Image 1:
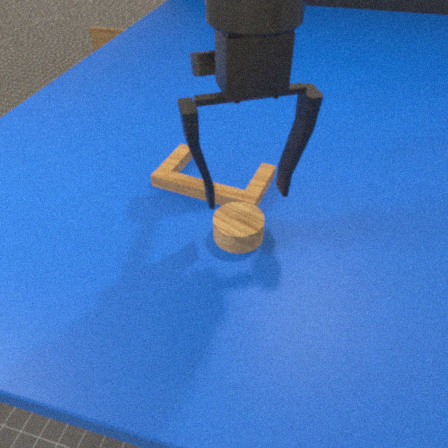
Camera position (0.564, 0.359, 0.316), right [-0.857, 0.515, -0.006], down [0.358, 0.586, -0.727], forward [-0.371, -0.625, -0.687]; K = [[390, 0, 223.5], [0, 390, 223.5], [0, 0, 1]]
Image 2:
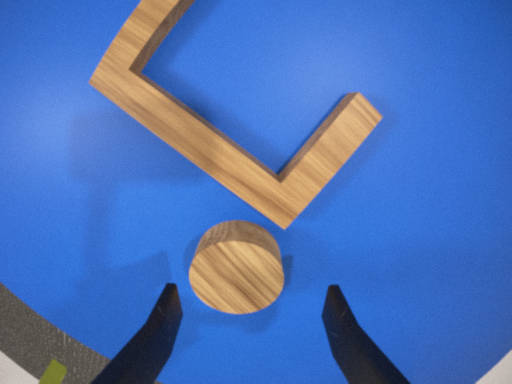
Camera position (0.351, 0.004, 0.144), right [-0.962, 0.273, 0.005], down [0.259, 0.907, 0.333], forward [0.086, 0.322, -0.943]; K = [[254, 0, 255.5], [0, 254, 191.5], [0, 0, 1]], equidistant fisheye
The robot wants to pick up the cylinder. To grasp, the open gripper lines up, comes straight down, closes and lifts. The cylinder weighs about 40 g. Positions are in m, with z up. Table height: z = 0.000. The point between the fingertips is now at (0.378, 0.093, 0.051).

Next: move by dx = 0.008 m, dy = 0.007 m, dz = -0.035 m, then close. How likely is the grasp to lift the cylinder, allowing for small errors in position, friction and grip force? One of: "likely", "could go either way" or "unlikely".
likely

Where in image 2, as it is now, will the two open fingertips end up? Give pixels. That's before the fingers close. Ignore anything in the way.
(186, 274) and (302, 276)

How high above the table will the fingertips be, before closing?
0.017 m

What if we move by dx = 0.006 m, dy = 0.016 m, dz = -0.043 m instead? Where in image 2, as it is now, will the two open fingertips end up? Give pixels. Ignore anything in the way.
(196, 276) and (304, 277)
